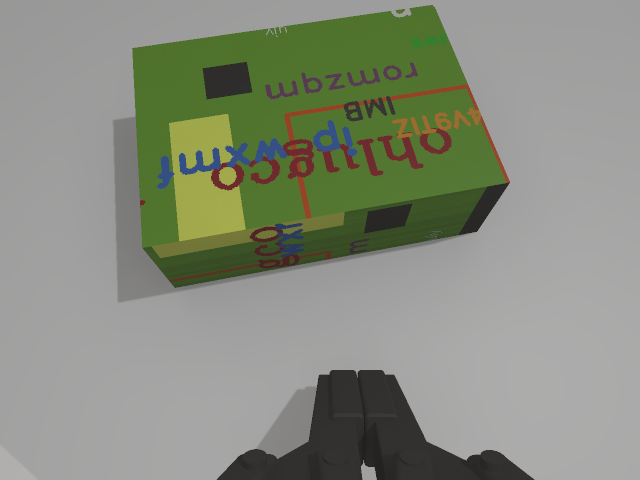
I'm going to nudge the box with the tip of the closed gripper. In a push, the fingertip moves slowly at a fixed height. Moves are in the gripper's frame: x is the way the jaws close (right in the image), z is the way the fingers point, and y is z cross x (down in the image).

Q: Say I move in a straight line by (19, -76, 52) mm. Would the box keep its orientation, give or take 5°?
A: No.

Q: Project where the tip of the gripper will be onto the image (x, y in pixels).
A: (403, 123)

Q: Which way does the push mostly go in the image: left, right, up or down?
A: up

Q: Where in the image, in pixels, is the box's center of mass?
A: (308, 141)

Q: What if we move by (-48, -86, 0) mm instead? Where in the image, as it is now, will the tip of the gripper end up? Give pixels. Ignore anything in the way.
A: (169, 64)
